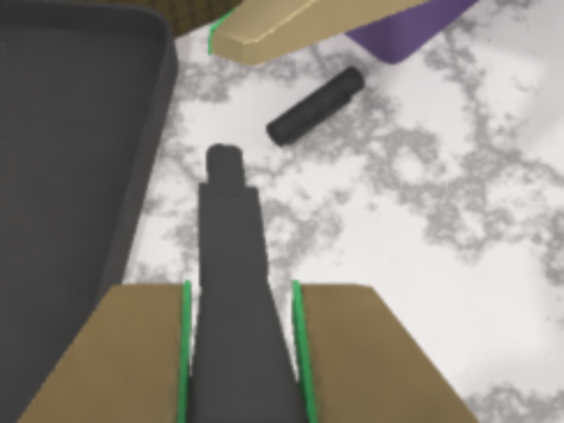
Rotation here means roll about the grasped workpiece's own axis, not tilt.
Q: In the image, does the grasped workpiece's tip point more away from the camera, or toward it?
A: Away

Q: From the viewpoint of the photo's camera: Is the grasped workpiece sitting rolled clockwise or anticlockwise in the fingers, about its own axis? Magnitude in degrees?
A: Clockwise, 4.7°
